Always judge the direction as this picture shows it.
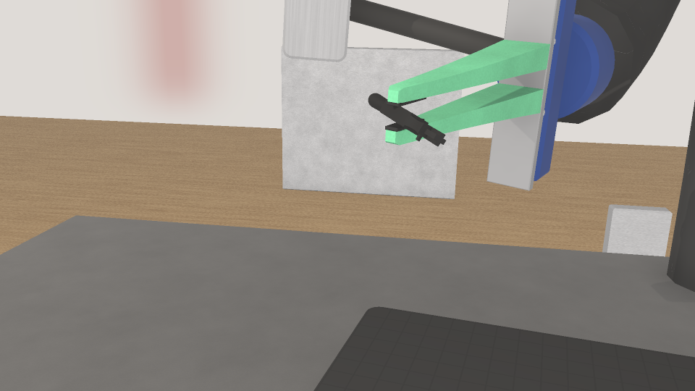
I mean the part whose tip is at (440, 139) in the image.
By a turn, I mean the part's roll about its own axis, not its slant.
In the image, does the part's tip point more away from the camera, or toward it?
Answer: toward
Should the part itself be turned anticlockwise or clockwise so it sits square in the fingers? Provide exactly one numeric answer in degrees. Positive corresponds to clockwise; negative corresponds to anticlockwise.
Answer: -30
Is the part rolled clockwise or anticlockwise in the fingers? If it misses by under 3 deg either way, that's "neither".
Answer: clockwise
